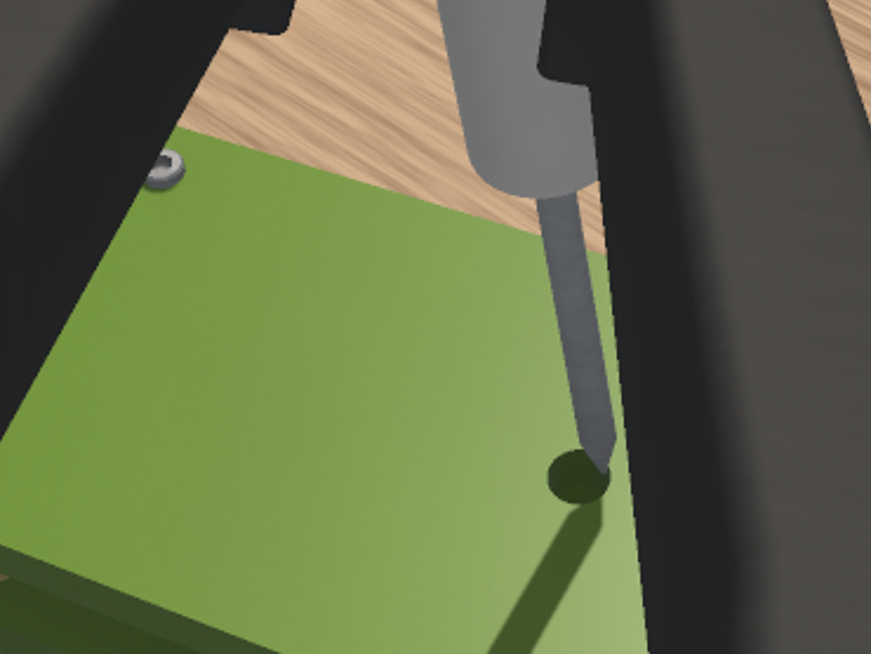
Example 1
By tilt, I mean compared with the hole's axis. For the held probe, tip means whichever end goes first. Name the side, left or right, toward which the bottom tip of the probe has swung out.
right
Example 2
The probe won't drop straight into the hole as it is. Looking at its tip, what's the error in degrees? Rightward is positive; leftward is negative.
+4°
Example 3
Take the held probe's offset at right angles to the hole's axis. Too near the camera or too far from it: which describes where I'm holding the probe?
Too near the camera.
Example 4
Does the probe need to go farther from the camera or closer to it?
Farther from the camera, by 1 mm.
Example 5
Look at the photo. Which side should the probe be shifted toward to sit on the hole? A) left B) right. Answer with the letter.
A
